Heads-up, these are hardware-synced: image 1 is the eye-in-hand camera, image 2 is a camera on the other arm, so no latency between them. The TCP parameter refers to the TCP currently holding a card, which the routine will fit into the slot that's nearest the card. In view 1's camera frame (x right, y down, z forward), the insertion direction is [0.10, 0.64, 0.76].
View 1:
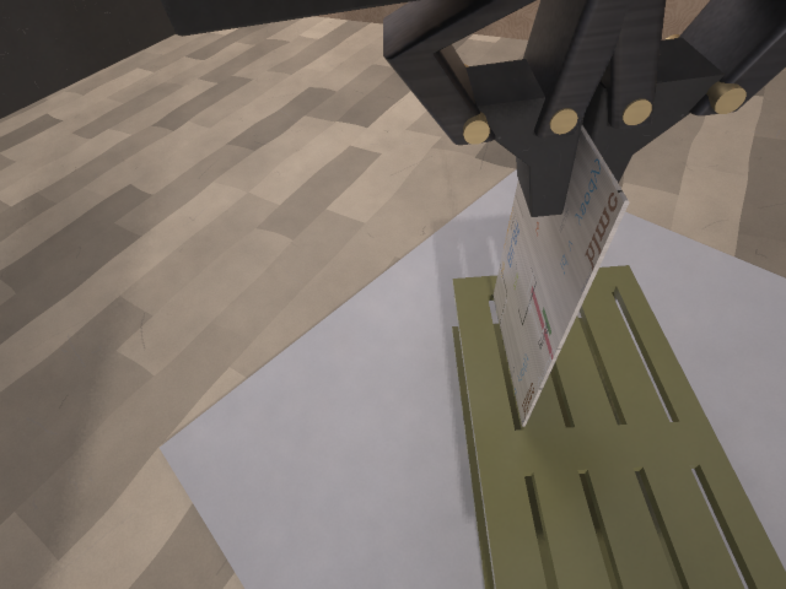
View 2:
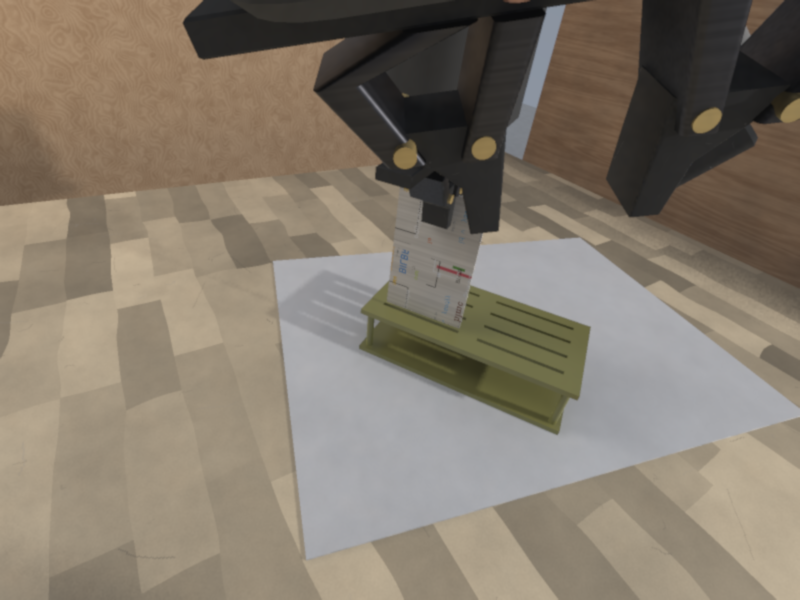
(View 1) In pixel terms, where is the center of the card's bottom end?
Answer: [507, 353]
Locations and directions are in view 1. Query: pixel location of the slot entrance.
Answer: [503, 354]
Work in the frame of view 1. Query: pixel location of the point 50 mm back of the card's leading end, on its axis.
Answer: [538, 249]
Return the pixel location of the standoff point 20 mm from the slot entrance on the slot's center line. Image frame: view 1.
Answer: [509, 321]
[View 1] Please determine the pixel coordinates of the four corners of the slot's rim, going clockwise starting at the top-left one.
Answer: [487, 295], [494, 294], [524, 429], [514, 430]
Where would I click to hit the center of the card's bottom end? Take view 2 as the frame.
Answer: [422, 314]
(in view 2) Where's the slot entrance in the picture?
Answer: [419, 317]
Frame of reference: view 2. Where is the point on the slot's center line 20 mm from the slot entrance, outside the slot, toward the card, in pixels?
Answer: [423, 293]
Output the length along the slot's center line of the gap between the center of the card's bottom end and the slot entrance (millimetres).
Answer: 2.2 mm
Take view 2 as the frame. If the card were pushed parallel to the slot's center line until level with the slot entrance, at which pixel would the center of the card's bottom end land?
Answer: [421, 317]
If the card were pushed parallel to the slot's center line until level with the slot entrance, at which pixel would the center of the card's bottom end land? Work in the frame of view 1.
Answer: [506, 356]
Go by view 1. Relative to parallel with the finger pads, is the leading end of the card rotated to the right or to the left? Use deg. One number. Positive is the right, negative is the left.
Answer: -5
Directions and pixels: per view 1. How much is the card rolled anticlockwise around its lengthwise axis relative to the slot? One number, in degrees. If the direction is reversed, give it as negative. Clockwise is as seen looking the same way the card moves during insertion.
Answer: 0
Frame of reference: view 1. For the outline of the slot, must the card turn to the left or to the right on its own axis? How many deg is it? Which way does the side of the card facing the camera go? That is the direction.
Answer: 0 deg
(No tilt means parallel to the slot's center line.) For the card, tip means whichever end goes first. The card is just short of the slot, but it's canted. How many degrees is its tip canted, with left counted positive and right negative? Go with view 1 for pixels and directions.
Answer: +3°
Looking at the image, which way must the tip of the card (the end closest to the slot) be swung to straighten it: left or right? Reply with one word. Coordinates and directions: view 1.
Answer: right
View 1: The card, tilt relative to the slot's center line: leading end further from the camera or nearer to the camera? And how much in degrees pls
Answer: Nearer, 2 deg
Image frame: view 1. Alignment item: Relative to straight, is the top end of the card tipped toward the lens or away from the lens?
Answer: The top end is tipped 2° away from the lens.
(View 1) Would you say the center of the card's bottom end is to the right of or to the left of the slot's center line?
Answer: Right
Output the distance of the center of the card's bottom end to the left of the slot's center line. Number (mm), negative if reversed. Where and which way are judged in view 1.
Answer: -1.2
